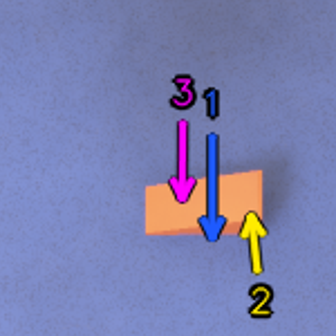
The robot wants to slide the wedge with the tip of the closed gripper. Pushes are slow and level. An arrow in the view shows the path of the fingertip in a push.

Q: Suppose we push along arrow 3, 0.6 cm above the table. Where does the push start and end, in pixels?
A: From (182, 123) to (182, 198)

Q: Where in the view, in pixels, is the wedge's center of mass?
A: (219, 205)

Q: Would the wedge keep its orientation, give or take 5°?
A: No.
